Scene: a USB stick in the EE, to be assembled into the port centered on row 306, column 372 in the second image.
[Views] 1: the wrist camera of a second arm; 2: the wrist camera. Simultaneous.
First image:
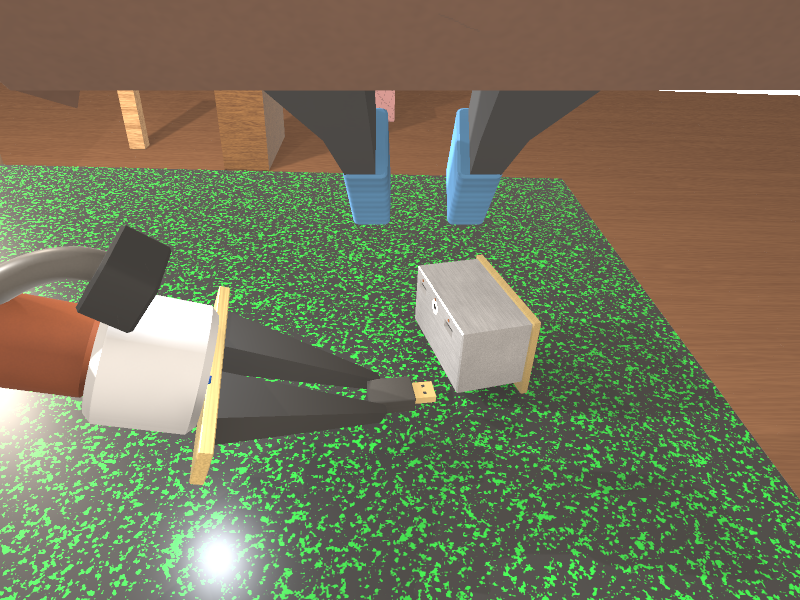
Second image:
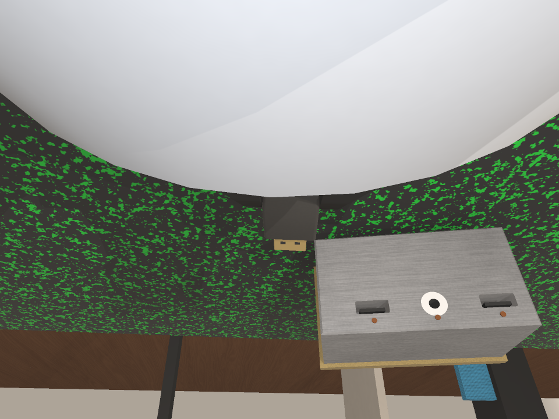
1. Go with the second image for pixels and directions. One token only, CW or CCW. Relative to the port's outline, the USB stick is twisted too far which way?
CW

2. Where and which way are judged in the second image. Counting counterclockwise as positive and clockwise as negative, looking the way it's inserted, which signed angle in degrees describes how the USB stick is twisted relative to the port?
-4°

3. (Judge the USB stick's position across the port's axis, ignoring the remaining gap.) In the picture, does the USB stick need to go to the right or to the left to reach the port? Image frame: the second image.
It needs to go to the right.

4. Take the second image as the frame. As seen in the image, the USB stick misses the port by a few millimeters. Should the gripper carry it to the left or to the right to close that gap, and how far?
To the right, 31 mm

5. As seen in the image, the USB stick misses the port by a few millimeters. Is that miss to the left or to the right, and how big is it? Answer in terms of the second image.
To the left, 31 mm

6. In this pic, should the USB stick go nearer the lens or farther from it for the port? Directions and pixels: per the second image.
Nearer

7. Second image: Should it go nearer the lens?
Yes

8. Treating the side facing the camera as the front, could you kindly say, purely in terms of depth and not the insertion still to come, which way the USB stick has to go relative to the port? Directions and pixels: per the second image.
Toward the front

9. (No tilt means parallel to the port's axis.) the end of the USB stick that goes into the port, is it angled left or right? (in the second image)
left

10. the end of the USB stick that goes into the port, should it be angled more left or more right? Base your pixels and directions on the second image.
right
